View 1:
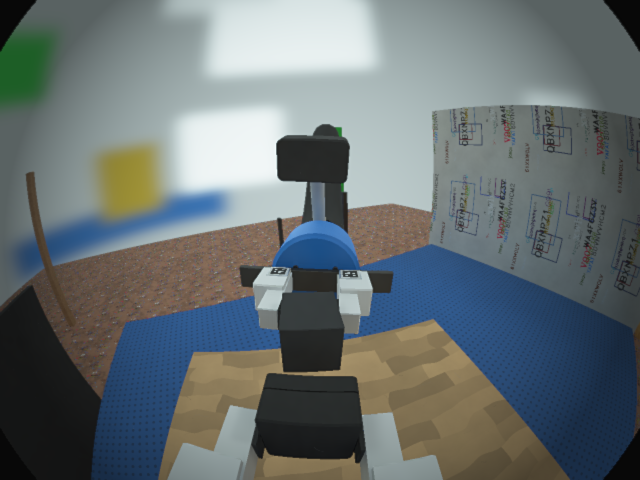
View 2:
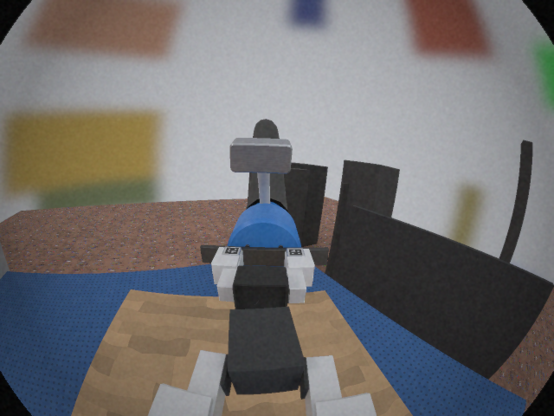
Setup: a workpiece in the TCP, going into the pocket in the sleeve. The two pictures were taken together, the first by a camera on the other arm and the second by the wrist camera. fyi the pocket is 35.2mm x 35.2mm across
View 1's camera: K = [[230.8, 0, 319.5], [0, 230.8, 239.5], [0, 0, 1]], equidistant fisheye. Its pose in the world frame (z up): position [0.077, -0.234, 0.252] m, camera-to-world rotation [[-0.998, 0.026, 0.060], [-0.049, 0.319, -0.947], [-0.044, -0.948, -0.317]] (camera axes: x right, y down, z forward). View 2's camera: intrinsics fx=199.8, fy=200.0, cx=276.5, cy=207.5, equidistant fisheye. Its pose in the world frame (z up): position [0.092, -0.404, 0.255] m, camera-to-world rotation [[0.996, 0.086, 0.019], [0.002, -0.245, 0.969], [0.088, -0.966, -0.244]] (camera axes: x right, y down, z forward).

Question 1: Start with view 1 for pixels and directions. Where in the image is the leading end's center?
[312, 352]
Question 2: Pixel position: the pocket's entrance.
[311, 400]
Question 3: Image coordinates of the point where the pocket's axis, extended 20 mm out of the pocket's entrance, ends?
[313, 370]
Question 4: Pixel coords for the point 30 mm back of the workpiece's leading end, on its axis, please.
[308, 320]
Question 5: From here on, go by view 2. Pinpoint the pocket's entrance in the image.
[260, 304]
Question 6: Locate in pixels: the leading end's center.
[260, 326]
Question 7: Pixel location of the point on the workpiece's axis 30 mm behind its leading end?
[265, 368]
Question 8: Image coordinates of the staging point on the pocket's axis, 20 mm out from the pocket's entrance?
[259, 325]
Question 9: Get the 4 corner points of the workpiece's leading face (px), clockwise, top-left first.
[230, 309], [288, 306], [285, 338], [236, 341]
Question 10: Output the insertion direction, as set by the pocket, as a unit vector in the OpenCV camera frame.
[-0.02, -0.29, 0.96]
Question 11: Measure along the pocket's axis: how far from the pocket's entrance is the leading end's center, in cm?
2.62 cm
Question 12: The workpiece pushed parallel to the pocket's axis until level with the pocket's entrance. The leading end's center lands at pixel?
[261, 297]
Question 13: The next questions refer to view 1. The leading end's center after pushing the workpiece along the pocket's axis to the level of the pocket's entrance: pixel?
[309, 391]
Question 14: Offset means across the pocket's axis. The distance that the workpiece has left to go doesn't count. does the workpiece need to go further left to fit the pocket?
no
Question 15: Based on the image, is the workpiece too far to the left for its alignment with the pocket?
Yes
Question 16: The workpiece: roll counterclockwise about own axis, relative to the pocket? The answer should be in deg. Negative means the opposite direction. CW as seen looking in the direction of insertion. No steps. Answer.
0
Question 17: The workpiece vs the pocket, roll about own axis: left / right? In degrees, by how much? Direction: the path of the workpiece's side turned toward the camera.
0°
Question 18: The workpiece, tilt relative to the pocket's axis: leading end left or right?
Right
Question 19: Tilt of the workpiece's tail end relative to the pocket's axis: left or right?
Left
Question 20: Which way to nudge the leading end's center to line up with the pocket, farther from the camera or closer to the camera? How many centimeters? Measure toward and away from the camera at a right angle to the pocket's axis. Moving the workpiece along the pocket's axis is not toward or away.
Farther, 0.72 cm
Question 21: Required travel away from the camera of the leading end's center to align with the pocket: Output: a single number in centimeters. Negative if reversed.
0.72
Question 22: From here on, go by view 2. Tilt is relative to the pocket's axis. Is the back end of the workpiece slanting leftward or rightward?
It slants rightward.
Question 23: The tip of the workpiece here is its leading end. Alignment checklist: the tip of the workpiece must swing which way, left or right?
right
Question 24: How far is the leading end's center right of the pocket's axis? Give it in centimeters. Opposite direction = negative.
0.06
